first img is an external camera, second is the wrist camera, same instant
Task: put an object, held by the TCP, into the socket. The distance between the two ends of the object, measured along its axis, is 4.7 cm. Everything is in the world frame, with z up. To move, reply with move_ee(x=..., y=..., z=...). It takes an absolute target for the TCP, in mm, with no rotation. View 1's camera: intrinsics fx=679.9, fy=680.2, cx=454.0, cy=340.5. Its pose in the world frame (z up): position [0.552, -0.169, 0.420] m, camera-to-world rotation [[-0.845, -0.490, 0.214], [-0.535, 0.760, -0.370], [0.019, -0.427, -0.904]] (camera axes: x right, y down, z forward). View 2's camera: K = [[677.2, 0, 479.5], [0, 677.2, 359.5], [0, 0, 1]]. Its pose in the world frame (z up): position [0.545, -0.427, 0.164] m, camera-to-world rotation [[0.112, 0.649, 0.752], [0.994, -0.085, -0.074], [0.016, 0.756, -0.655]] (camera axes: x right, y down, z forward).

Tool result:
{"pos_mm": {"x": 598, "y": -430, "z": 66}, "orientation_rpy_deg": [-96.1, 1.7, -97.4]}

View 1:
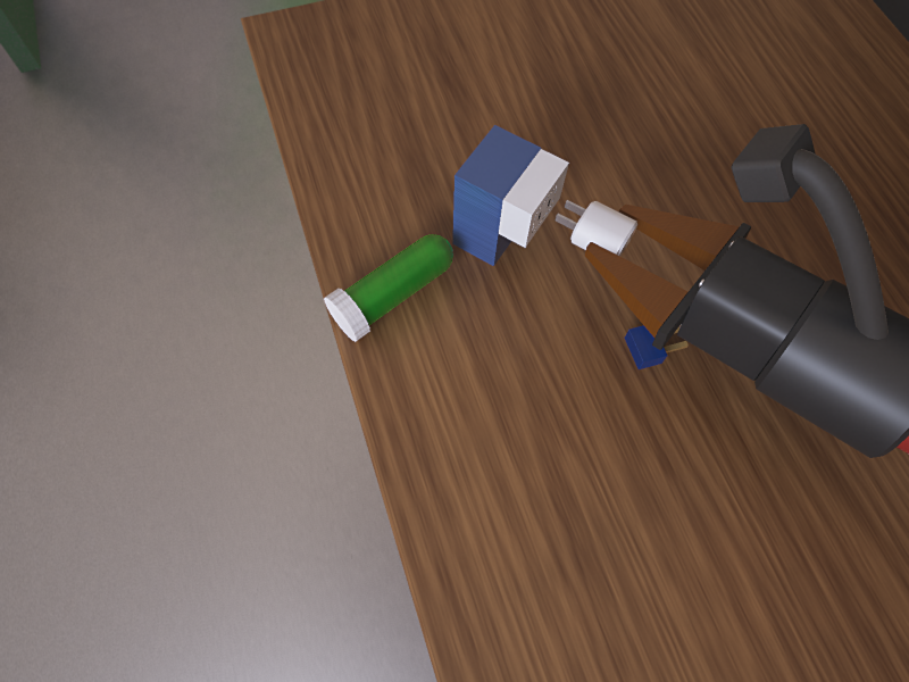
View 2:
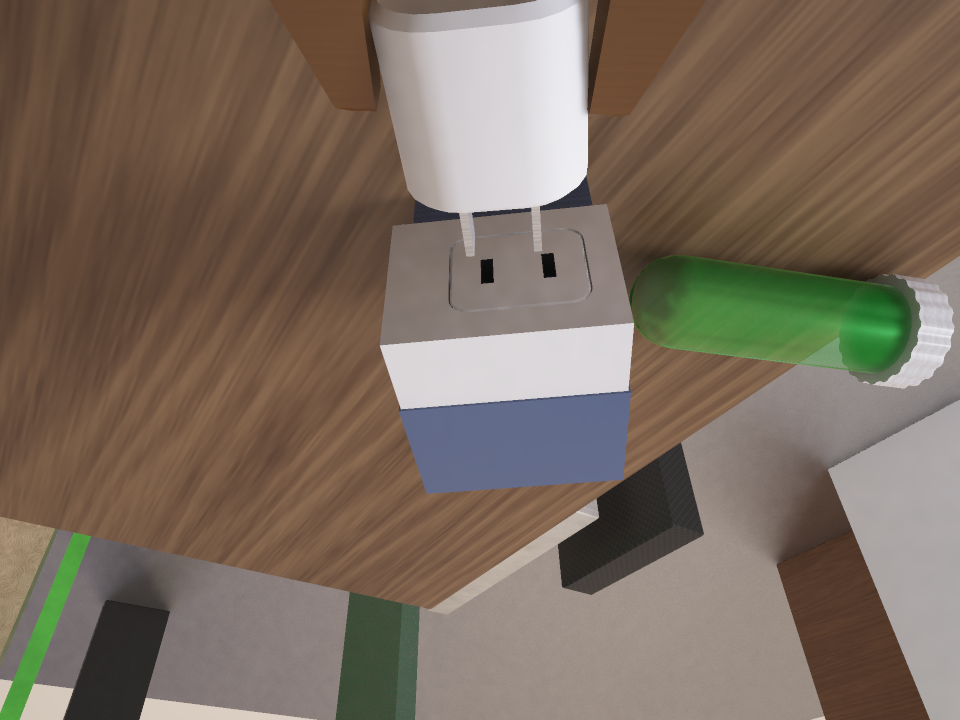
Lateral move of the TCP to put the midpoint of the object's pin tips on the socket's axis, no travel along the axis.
move_ee(x=598, y=-428, z=61)

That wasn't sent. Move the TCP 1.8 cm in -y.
move_ee(x=598, y=-448, z=66)
